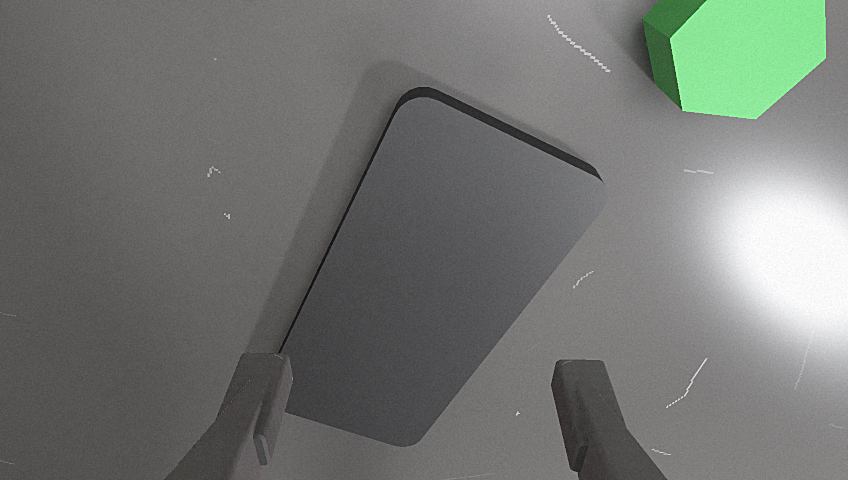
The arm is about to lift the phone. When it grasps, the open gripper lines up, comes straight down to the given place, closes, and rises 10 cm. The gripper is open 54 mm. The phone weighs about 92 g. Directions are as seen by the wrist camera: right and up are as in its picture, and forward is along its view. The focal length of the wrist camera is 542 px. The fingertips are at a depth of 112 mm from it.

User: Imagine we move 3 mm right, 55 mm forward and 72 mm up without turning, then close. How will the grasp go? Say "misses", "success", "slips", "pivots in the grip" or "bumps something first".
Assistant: slips
